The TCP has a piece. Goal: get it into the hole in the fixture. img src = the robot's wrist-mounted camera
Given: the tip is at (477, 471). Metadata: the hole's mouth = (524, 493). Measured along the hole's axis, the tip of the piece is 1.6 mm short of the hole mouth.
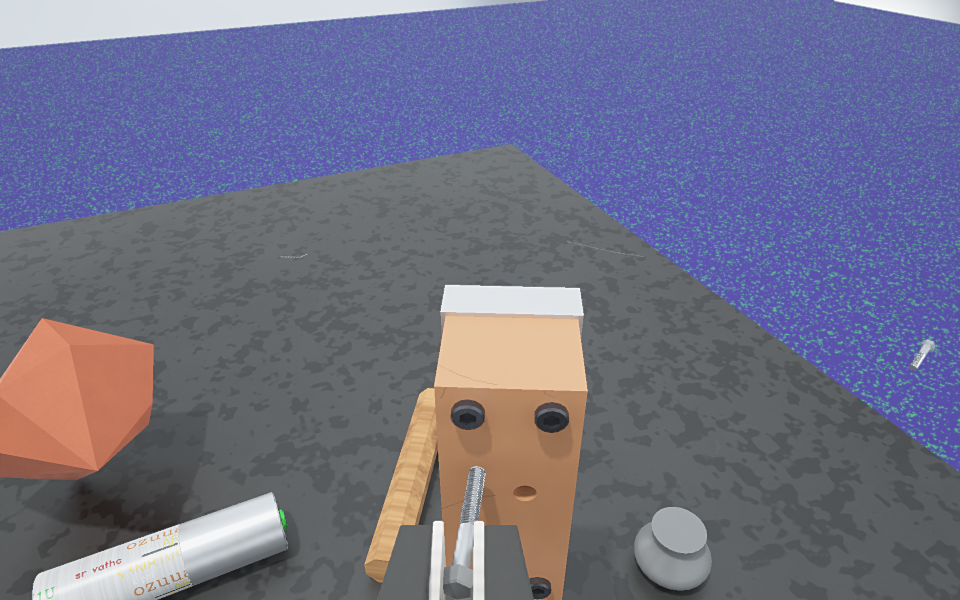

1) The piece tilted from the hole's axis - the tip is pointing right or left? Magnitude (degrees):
5 degrees right
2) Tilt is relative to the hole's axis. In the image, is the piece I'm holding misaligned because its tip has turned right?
Yes
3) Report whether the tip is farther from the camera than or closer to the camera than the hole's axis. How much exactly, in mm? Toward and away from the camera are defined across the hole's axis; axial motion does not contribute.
7.4 mm closer
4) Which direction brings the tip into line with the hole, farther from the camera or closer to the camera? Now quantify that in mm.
7.4 mm farther
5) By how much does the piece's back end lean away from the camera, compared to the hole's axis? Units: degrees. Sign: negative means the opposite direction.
0
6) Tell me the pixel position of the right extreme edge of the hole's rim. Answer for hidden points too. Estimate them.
(536, 493)
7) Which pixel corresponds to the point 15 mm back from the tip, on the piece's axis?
(464, 545)
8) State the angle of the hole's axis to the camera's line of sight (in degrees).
51
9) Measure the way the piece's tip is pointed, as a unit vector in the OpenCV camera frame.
[0.13, -0.56, 0.81]
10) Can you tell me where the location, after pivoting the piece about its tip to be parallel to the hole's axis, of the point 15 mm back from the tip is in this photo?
(472, 546)
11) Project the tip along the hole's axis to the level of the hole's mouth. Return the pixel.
(478, 464)
